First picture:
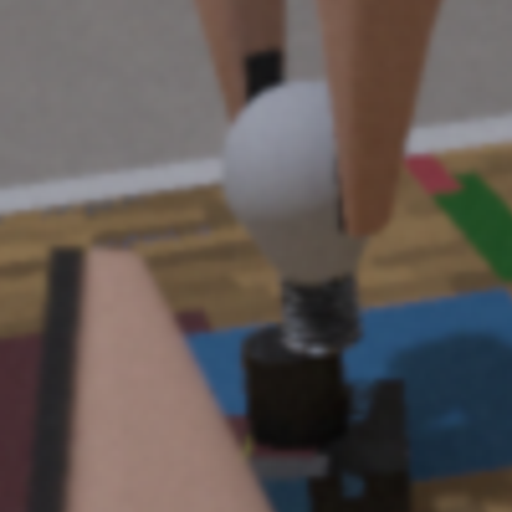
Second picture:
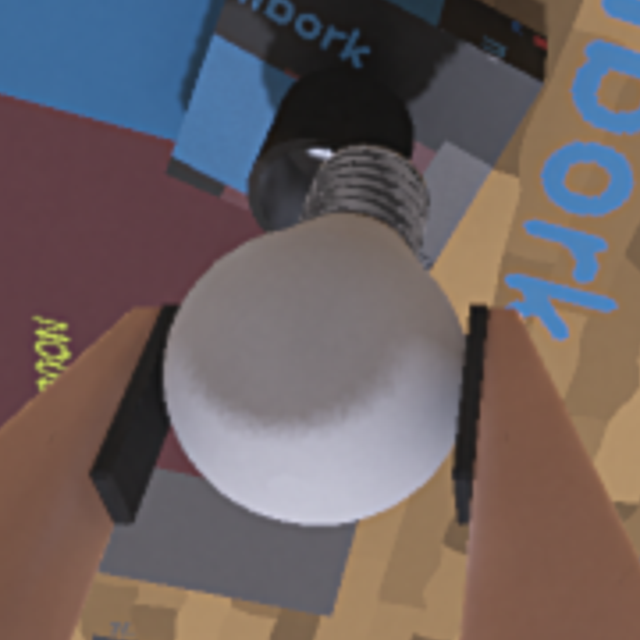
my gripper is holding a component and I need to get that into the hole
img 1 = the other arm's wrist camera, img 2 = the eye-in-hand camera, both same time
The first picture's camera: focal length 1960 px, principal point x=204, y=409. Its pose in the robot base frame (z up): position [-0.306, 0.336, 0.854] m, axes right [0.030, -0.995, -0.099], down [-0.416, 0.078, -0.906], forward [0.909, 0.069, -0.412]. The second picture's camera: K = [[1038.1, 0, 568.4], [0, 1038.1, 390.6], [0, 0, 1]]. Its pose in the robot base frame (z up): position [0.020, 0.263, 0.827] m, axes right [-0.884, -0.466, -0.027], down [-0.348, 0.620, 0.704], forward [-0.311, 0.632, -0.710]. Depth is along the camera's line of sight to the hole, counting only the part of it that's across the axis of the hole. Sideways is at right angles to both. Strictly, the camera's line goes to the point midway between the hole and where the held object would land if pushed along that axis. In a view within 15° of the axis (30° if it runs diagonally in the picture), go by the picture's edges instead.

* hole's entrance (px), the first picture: x=290, y=341
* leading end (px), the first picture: x=324, y=340
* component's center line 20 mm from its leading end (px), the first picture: x=313, y=232
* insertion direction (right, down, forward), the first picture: [0.10, 0.91, 0.41]
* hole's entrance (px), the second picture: x=322, y=204
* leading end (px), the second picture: x=373, y=191
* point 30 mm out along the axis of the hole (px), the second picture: x=264, y=373
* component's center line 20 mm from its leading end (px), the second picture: x=342, y=300
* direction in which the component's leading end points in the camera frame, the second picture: [0.03, -0.71, 0.70]
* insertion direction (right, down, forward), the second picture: [0.03, -0.70, 0.71]
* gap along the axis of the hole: 2 mm
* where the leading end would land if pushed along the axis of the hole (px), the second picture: x=375, y=184
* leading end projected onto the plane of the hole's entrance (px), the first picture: x=324, y=349
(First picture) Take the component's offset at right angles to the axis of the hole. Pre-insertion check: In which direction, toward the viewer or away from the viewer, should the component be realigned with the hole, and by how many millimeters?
Away from the viewer, 5 mm
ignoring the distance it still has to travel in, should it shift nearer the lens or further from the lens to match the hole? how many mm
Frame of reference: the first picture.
further from the lens, 5 mm
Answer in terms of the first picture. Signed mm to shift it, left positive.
6 mm
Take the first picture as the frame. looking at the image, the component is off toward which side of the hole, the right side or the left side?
the right side
